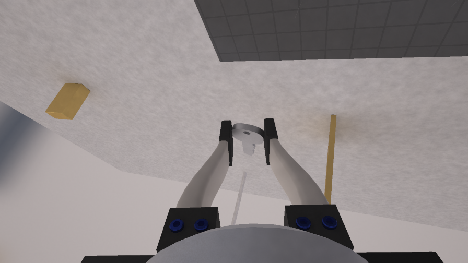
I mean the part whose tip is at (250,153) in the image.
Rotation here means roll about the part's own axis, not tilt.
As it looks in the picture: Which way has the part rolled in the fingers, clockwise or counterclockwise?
Clockwise
